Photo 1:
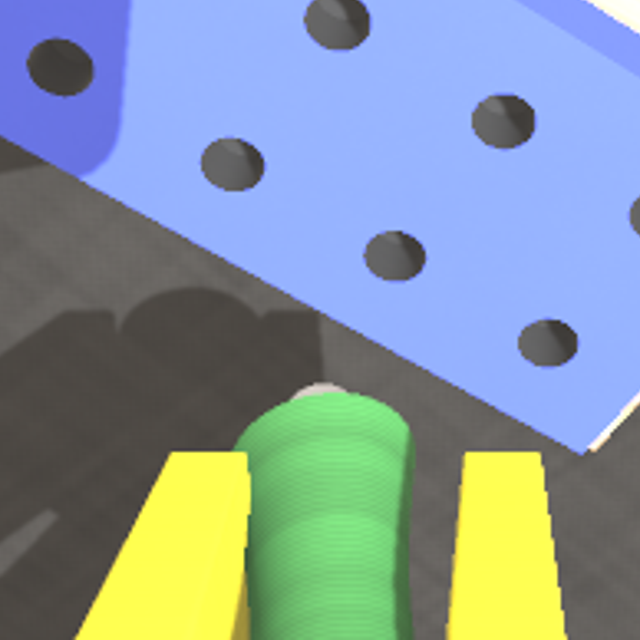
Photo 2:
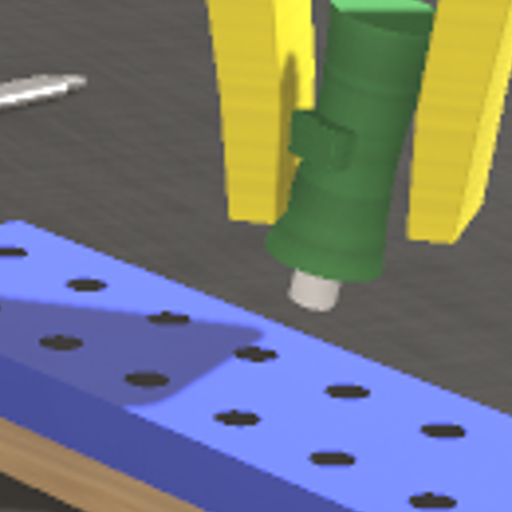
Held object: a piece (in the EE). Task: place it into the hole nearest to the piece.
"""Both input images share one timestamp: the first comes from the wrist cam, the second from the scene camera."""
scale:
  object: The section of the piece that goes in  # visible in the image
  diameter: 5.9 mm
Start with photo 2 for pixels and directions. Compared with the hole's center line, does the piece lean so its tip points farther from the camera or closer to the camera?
farther

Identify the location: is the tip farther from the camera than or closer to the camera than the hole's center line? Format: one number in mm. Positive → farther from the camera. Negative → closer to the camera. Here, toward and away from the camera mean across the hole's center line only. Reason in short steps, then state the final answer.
Photo 2: tip at [311, 300], hole at [332, 459]
Photo 1: tip at [320, 409], hole at [394, 256]
Let g be the gap along the axis, d the offset away from photo 2's camera, and s the offset to the right in photo 2
s ≈ -3.8 mm
In photo 2 it looks 19.7 mm out along the axis: 0.94 g + 0.34 d = 19.7
In photo 1 it looks 13.4 mm out along the axis: 0.62 g - 0.72 d - 0.31 s = 13.4
Solving: g = 20.7 mm, d = 0.8 mm
=> +0.8

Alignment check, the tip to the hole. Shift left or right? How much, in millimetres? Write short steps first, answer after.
Tip at [311, 300], hole at [332, 459]
Gap along the axis ≈ 20.7 mm
Pushed straight in, it lands at [302, 454]
Its miss has a component of 30.2 px left
Scale that way ≈ 7.88 px/mm
Offset = 30.2 / 7.88 = 3.8 mm
=> 3.8 mm right
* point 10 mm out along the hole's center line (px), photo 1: [382, 325]
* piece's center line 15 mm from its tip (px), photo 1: [327, 555]
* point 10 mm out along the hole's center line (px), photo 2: [337, 384]
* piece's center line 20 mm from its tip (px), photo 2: [351, 154]
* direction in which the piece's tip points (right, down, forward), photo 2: [-0.20, 0.86, 0.47]
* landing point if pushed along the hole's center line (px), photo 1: [355, 255]

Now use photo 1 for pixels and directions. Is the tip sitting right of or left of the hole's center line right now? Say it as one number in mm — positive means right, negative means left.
-3.9

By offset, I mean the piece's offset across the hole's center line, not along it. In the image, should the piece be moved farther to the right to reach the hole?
Yes
